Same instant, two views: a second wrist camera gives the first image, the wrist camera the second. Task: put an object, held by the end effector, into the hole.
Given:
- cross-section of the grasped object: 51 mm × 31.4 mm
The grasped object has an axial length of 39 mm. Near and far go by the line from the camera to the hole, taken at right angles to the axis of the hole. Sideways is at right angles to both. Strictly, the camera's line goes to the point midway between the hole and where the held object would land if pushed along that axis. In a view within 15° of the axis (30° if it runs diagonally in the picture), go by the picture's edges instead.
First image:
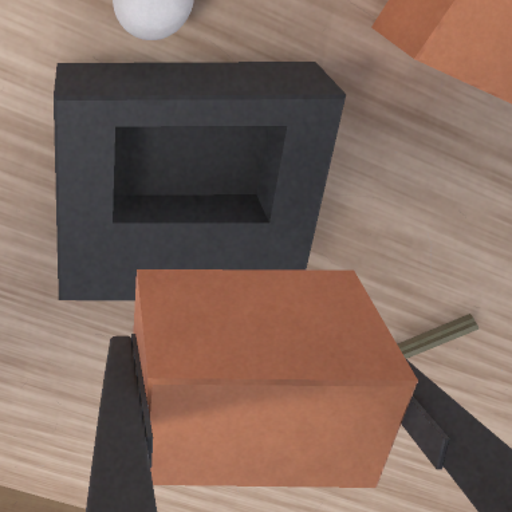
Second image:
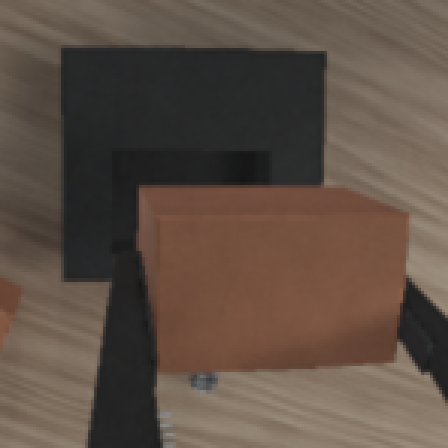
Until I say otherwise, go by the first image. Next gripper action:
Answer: It's lined up and straight, so push it straight in.
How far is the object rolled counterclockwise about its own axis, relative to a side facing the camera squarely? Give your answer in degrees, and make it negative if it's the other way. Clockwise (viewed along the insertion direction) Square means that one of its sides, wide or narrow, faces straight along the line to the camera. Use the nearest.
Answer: -20
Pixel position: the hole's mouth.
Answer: (195, 177)
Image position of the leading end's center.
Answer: (235, 319)
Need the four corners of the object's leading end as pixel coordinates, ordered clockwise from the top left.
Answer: (139, 270), (348, 271), (322, 365), (134, 363)
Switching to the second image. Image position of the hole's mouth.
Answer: (191, 203)
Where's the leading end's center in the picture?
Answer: (241, 250)
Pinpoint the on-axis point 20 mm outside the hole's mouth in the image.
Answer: (201, 213)
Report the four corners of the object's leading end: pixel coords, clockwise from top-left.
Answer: (142, 189), (339, 189), (331, 305), (140, 310)
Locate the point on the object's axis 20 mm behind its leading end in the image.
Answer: (262, 271)
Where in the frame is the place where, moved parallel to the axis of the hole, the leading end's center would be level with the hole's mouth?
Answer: (193, 199)
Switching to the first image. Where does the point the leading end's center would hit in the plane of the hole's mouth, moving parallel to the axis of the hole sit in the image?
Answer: (193, 180)
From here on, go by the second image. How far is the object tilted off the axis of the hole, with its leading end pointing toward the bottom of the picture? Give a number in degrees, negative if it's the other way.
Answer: 0
